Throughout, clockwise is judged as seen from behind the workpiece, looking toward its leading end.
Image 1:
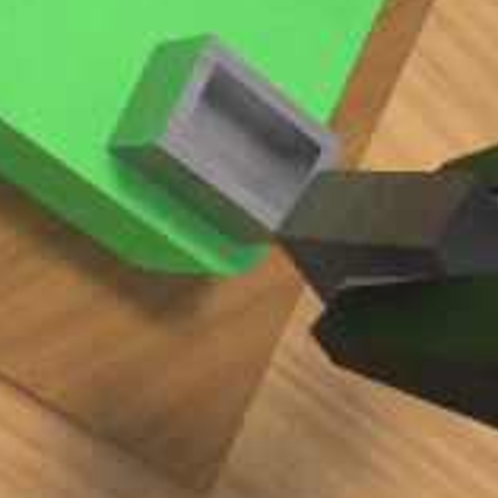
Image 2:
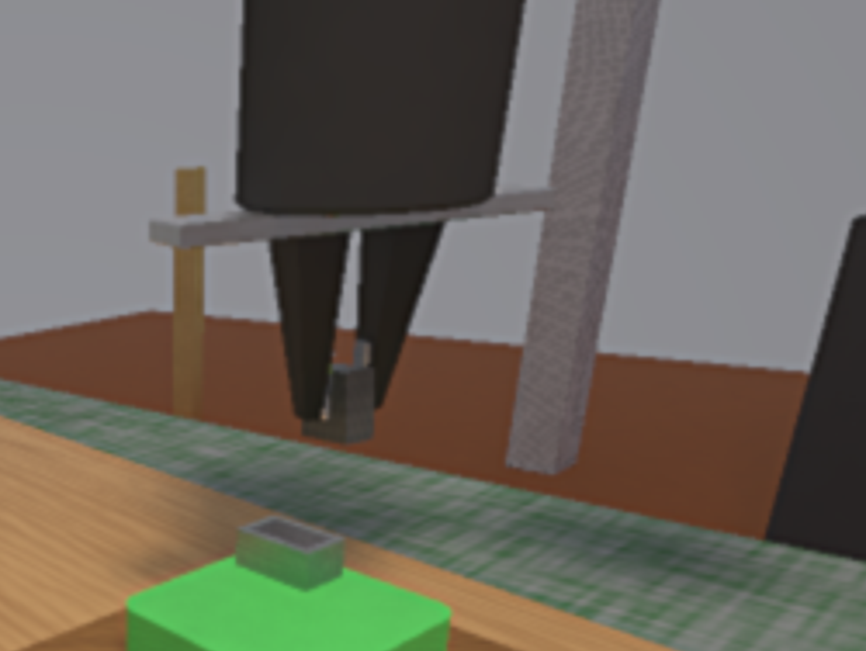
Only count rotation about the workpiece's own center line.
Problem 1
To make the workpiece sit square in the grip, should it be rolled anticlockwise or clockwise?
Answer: Clockwise
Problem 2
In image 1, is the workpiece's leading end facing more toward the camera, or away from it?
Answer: Away
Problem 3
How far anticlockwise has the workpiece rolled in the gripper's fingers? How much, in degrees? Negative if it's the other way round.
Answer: 5.2
